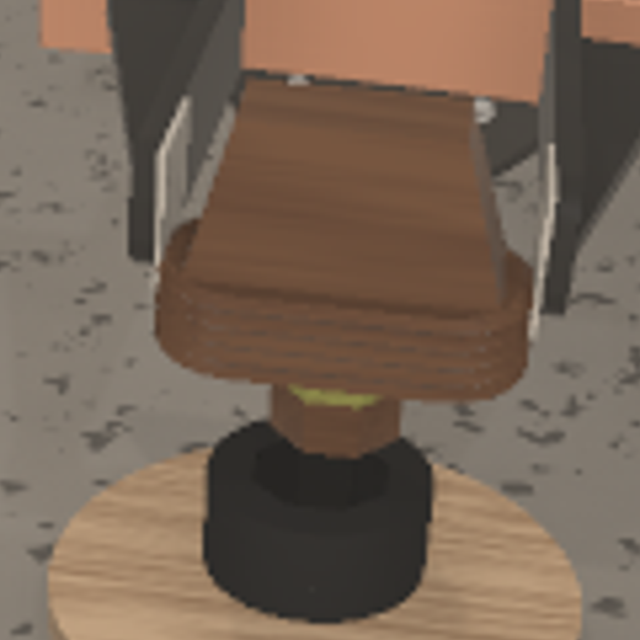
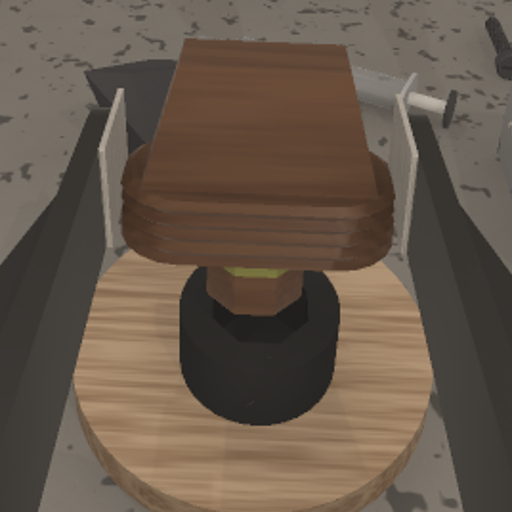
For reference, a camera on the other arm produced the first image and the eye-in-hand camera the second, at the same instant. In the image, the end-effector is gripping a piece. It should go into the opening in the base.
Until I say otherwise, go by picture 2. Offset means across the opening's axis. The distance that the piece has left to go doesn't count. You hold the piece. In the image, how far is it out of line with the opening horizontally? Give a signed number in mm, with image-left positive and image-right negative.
+1.5 mm
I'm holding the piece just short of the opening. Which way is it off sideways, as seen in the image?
Left.
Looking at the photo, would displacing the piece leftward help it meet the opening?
No
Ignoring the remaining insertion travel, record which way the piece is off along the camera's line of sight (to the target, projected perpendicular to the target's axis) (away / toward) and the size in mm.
Toward, 2.5 mm
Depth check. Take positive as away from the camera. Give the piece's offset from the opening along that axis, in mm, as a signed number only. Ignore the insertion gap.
-2.5
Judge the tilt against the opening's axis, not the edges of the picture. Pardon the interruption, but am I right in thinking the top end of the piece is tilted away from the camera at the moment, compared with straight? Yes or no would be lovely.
Yes
